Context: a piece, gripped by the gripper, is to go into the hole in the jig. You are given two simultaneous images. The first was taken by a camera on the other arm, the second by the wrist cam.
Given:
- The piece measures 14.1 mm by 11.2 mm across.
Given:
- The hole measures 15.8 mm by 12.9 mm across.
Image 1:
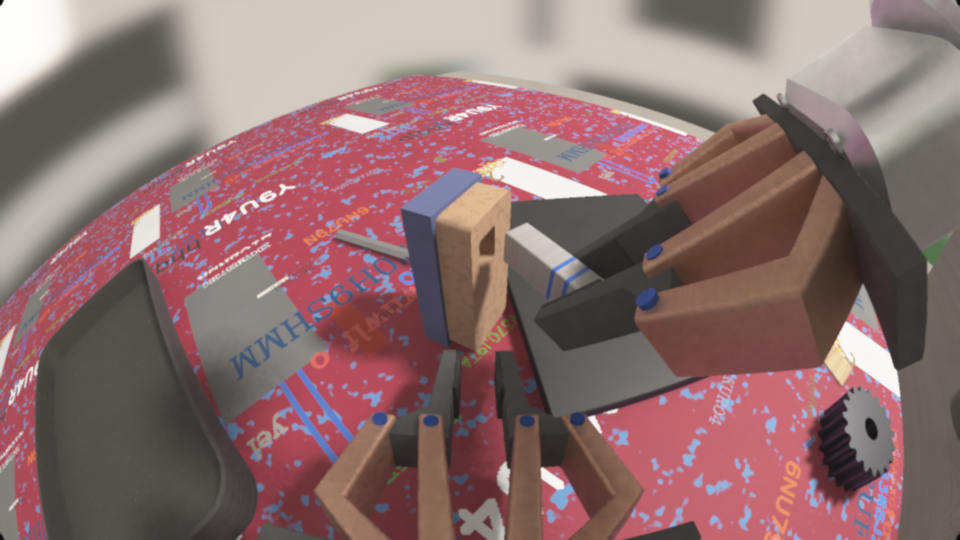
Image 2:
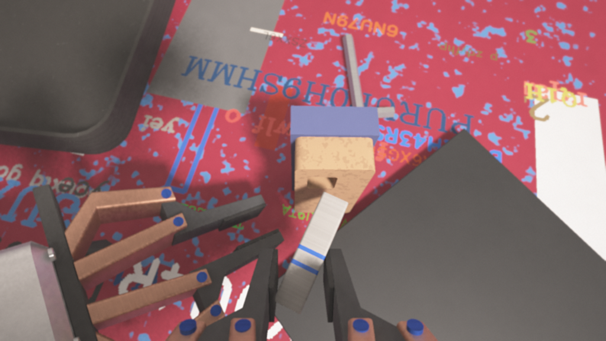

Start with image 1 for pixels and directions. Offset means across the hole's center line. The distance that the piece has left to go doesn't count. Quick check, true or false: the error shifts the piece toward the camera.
False

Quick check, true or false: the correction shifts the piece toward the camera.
True

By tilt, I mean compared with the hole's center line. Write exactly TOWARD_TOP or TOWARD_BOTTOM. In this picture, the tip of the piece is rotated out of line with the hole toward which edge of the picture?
TOWARD_TOP

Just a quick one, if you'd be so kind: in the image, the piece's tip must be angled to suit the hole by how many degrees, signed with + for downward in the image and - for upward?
+18°

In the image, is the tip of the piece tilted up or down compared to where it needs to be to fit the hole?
up

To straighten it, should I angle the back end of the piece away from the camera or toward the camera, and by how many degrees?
Away from the camera, 18 degrees

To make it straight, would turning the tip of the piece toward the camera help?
Yes

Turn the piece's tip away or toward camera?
toward

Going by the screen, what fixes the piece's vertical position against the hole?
Bring it lower
